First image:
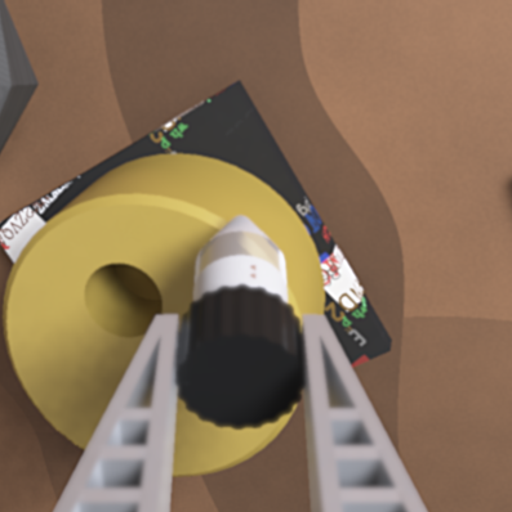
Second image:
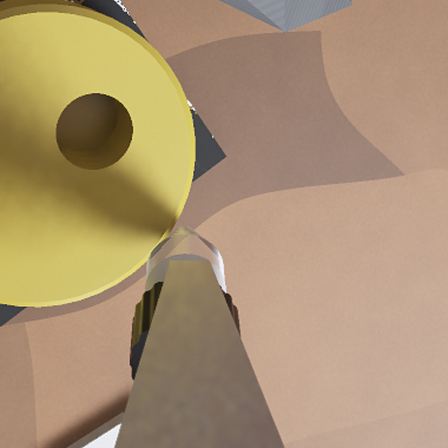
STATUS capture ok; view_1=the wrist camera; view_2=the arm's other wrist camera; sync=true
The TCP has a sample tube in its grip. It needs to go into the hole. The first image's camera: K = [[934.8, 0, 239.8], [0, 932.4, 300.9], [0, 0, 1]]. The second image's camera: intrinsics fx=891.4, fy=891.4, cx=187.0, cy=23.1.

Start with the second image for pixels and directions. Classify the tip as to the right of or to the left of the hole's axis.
right

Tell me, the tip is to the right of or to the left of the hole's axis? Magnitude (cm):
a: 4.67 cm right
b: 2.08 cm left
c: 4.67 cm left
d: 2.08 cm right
d

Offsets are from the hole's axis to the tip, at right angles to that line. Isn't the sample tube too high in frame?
No

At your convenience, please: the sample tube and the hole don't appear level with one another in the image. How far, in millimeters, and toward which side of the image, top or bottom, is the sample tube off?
Toward the bottom, 25.1 mm

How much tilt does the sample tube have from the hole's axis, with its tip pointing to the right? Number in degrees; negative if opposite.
13

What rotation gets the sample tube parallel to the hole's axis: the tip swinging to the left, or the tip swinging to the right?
left

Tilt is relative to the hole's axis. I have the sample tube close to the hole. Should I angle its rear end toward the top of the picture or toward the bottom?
Top

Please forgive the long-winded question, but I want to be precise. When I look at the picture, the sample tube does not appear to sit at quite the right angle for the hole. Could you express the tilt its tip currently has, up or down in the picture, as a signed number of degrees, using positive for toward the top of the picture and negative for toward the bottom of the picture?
+12°

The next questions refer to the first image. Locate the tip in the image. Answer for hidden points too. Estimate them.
[240, 224]

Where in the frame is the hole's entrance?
[123, 300]

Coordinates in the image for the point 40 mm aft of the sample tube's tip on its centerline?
[240, 354]

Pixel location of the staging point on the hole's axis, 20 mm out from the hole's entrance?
[91, 341]

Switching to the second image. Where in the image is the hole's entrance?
[94, 131]

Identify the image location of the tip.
[184, 233]

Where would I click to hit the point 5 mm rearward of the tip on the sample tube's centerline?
[184, 244]

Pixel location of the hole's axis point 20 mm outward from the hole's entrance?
[108, 150]

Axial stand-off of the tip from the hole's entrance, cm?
0.08 cm

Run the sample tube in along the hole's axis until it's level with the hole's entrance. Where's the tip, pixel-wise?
[183, 232]

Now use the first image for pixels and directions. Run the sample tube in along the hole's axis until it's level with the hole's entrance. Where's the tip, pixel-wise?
[241, 223]
